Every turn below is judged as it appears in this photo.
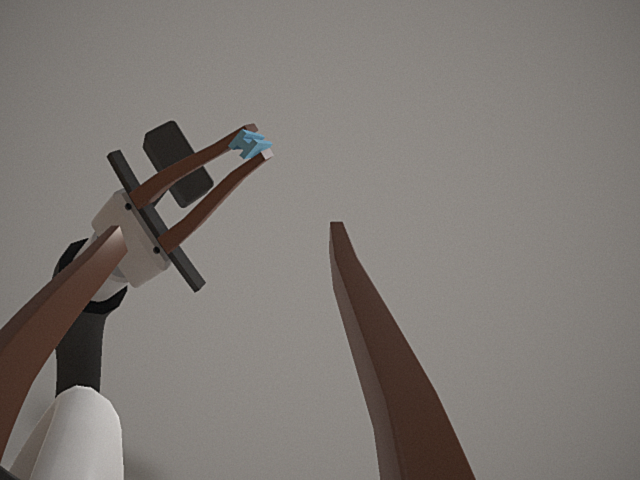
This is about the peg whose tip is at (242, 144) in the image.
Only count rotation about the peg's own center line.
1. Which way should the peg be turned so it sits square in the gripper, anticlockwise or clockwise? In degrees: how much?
Clockwise, 17°
